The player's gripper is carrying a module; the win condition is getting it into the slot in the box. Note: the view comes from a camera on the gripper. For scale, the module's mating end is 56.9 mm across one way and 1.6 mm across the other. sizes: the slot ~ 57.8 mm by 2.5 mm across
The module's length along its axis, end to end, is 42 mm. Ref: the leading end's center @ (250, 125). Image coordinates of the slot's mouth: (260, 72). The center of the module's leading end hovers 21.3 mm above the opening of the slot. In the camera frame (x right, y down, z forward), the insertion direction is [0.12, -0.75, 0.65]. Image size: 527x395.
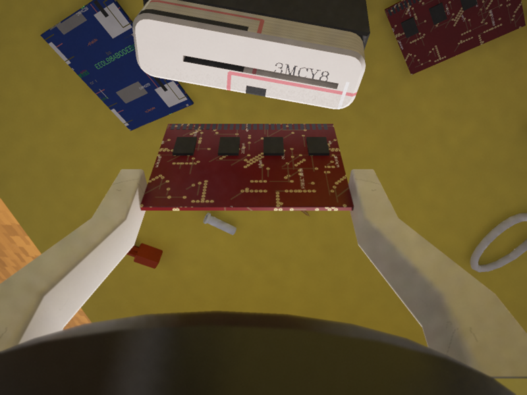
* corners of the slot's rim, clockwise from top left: (182, 55), (338, 83), (336, 89), (182, 61)
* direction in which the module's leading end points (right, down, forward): [0.00, -0.67, 0.74]
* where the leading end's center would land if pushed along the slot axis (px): (258, 90)
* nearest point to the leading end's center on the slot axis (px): (252, 106)
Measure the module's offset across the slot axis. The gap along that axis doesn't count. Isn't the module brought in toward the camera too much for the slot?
No
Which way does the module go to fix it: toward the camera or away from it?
Toward the camera, 7.7 mm.
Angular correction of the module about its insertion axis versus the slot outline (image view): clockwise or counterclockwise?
clockwise
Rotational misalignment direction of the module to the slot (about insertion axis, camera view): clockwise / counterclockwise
counterclockwise
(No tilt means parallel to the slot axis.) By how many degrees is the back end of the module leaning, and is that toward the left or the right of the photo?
5°, toward the right.
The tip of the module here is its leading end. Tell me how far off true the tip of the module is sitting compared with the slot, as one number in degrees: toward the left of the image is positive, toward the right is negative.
5°
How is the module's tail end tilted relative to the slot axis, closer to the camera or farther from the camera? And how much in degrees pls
closer, 8°
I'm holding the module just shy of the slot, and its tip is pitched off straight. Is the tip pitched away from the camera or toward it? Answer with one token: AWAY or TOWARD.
AWAY
